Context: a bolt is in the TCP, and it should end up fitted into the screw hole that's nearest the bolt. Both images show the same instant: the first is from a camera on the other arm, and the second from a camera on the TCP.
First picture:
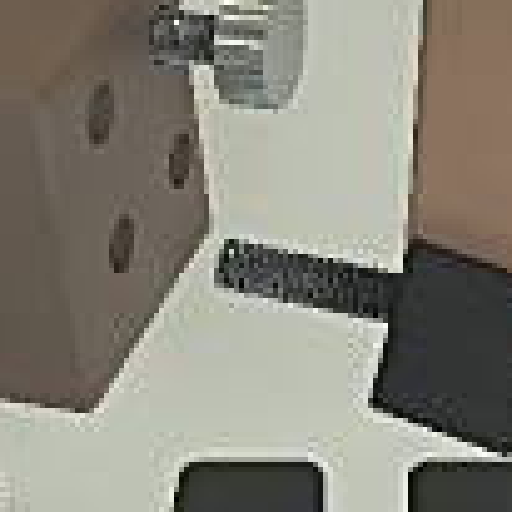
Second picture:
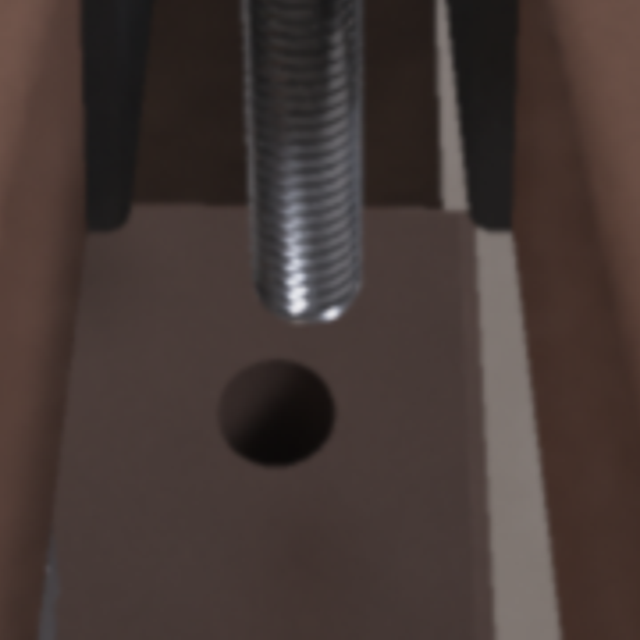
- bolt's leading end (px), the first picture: x=223, y=262
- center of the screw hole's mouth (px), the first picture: x=122, y=244
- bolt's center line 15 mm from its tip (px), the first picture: x=321, y=283
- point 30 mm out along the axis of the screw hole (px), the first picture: x=312, y=270
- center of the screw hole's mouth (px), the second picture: x=276, y=412
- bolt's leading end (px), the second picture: x=306, y=282
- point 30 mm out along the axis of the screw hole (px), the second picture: x=271, y=149
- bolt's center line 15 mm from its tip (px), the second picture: x=304, y=127
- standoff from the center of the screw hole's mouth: 17.1 mm
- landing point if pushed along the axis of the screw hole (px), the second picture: x=307, y=426
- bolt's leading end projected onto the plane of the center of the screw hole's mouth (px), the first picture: x=115, y=248
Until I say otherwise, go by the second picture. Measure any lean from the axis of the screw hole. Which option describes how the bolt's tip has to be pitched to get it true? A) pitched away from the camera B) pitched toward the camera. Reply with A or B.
A
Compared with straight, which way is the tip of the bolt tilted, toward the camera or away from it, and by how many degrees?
Toward the camera, 5.3°
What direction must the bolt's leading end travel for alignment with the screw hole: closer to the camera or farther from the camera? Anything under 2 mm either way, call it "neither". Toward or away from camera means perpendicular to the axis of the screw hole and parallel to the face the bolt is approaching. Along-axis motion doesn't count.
neither
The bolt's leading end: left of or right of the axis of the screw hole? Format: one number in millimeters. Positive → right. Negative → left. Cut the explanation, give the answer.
+2.3
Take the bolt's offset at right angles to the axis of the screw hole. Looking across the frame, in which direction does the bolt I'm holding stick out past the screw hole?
To the right.
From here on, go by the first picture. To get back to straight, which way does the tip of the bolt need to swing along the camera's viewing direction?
Away from the camera
